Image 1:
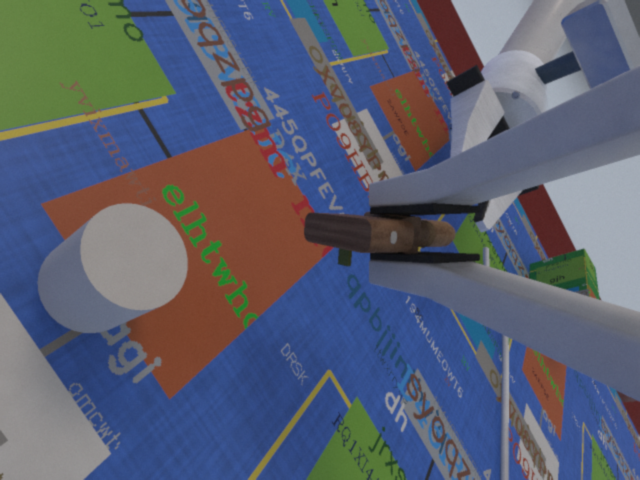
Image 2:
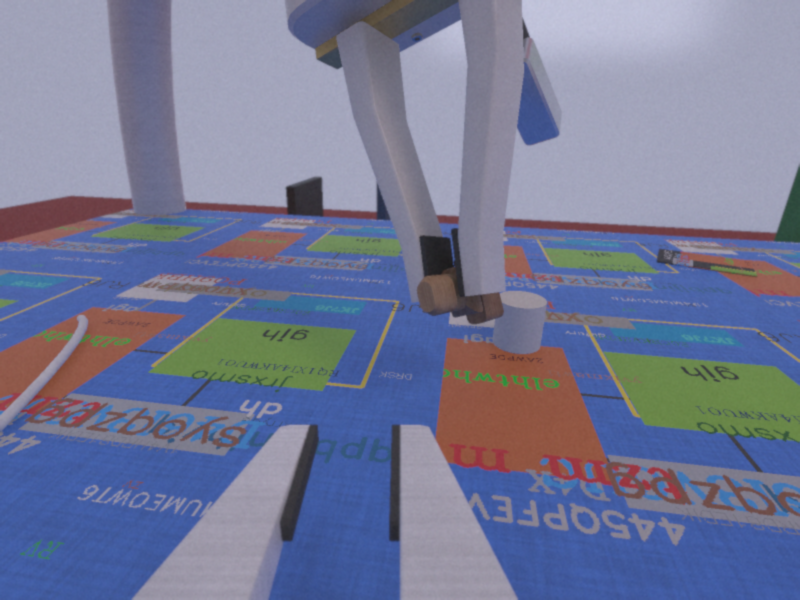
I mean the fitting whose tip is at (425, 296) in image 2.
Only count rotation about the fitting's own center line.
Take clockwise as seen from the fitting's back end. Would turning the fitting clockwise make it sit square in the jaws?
No

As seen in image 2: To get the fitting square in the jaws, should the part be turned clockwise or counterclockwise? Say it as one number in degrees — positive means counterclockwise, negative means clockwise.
-6

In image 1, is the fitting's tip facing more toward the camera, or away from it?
Away
